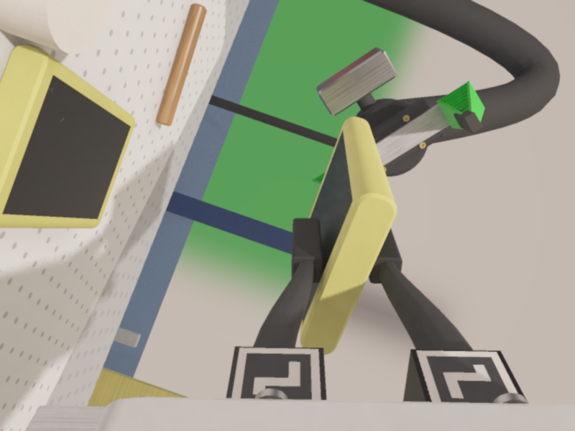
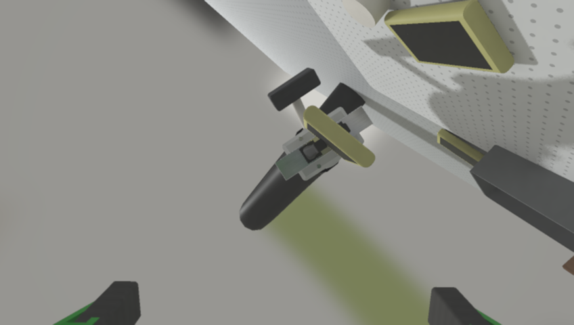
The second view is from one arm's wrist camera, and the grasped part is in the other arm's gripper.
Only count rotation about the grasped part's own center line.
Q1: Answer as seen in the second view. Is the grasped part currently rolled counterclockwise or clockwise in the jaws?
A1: Counterclockwise
